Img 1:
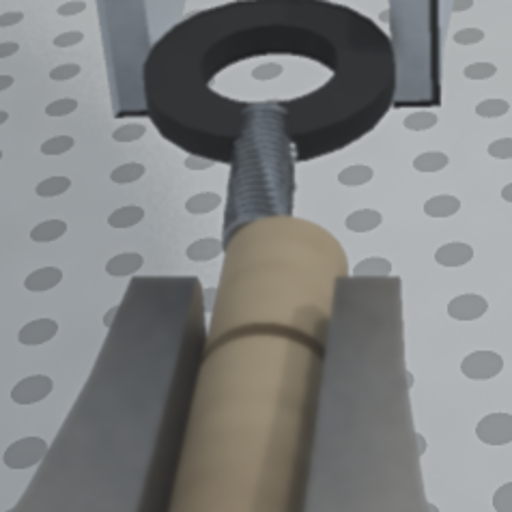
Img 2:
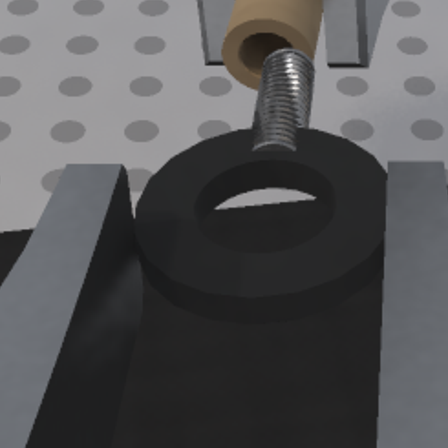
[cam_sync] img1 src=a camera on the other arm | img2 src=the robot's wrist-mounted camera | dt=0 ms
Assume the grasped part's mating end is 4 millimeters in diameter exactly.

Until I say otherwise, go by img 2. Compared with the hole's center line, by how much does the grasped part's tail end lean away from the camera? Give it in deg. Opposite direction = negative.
-4

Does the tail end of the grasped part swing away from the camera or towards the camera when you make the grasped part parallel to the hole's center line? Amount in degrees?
away, 4 degrees

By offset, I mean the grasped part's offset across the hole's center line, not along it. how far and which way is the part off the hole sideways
1.8 mm right

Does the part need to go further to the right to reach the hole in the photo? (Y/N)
N

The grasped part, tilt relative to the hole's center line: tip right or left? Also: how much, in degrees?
left, 2 degrees

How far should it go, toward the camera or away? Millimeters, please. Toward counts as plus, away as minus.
-0.6 mm
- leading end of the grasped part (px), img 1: (255, 245)
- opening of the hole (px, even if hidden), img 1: (286, 266)
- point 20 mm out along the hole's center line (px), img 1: (316, 79)
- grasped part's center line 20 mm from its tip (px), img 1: (273, 49)
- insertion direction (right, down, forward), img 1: [-0.01, 0.49, -0.87]
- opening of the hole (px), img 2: (267, 56)
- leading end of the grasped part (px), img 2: (289, 68)
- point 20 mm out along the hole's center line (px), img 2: (220, 250)
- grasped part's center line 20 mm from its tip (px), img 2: (261, 255)
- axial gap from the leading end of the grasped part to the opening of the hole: 1.7 mm
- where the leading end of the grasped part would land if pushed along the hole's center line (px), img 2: (292, 54)
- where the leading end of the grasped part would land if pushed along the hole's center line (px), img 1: (252, 264)
